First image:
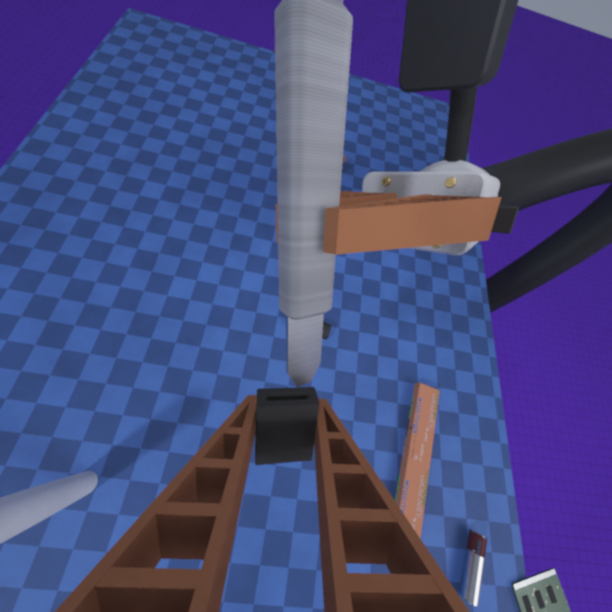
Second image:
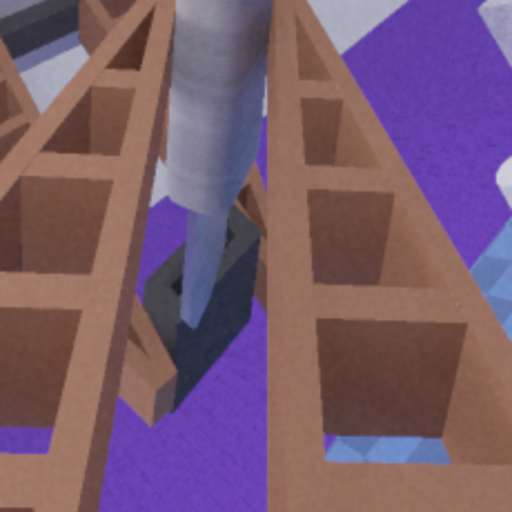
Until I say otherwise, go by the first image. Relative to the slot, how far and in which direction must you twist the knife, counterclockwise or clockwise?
Twist it 20° clockwise.
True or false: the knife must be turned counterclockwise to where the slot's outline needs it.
False
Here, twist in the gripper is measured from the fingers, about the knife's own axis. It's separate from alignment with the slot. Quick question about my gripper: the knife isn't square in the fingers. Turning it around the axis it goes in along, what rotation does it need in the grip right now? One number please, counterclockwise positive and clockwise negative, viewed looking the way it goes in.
21°
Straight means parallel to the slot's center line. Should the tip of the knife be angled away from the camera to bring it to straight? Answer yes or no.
no
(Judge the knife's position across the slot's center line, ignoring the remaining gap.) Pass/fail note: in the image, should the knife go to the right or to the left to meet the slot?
To the left
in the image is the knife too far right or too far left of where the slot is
too far right
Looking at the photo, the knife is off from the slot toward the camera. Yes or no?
No
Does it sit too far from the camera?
Yes.
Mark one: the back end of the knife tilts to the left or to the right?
left
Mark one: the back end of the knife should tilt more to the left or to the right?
right
